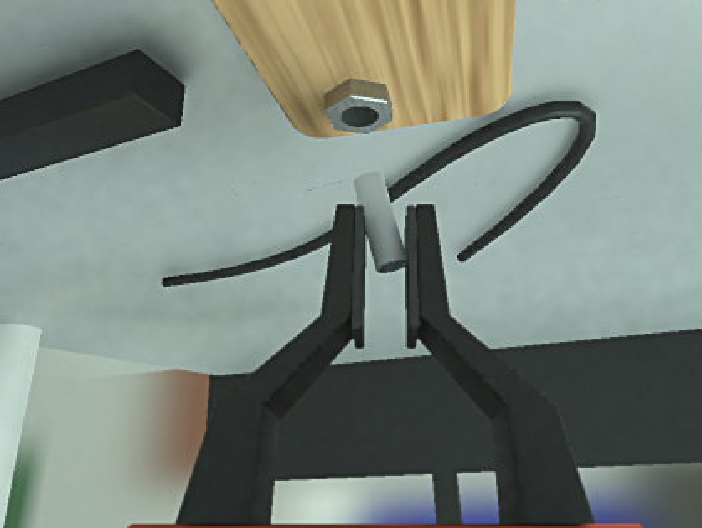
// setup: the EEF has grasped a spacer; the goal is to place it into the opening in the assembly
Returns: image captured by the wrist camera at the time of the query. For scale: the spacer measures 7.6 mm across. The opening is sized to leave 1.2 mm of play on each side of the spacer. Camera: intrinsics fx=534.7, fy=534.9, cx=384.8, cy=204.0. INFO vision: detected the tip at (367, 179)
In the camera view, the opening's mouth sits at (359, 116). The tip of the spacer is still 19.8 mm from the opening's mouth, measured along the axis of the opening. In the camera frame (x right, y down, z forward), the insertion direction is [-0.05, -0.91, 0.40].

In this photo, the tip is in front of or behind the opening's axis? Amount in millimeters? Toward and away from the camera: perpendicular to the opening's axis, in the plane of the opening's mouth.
2 mm in front
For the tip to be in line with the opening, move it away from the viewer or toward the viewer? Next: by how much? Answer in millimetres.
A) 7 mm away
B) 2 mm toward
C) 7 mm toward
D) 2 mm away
D
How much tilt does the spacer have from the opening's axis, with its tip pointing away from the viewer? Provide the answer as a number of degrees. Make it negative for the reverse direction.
0
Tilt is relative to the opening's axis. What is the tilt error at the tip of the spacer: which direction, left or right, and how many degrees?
Left, 12°
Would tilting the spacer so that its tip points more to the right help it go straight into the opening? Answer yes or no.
yes
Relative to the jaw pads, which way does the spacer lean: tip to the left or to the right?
left
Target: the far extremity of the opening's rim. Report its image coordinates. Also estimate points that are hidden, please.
(360, 127)
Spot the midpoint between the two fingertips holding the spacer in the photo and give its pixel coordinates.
(385, 221)
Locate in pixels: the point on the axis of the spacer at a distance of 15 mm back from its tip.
(383, 235)
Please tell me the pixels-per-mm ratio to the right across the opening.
3.8
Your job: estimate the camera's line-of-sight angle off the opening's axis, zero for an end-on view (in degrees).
57
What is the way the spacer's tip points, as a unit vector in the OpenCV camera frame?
[-0.26, -0.89, 0.38]
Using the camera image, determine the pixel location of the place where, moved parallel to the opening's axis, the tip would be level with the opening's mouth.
(364, 111)
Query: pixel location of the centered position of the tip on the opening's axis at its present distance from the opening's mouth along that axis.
(362, 184)
